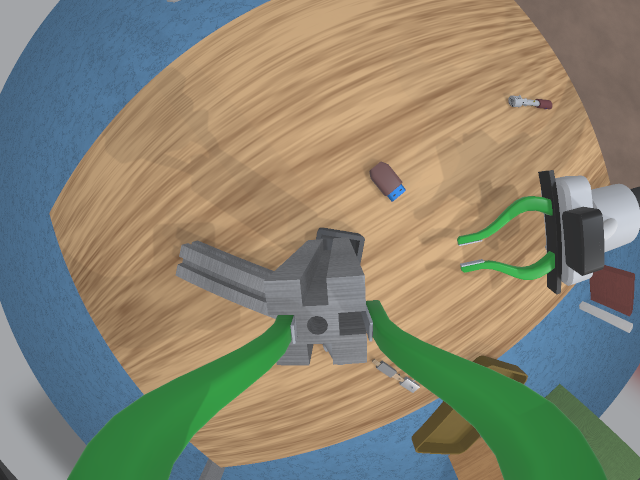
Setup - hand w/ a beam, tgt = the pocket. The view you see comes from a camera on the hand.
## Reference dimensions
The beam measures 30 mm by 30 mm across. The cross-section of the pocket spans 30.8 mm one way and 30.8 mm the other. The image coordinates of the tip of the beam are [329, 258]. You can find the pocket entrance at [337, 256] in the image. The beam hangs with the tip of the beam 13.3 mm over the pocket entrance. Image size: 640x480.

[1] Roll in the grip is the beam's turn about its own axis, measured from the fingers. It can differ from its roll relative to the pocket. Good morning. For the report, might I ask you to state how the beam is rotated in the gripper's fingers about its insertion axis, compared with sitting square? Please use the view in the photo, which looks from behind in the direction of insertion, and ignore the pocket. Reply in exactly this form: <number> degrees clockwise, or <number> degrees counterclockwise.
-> 2.4 degrees counterclockwise
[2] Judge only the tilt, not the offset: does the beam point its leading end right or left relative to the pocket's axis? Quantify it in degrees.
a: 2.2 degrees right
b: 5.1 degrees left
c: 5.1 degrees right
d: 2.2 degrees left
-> a
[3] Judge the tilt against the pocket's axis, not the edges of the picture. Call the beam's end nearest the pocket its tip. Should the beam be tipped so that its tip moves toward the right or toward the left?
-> Its tip should move toward the left.
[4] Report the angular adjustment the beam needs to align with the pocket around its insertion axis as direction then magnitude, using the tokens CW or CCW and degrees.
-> CW 13.7
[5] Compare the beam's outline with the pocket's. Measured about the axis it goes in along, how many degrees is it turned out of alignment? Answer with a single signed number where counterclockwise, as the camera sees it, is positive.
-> +13.7 degrees
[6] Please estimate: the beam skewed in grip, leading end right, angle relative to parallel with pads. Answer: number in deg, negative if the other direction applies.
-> 2.2
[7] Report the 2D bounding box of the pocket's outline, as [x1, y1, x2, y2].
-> [315, 234, 359, 277]
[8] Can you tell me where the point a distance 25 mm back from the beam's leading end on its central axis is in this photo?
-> [328, 265]
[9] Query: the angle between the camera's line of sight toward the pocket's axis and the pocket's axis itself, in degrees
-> 11.2 degrees
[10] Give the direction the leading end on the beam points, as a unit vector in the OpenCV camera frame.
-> [0.07, -0.11, 0.99]
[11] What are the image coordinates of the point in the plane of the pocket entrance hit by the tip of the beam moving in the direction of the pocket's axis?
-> [329, 255]
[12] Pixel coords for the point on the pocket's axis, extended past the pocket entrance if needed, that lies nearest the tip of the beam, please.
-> [338, 260]
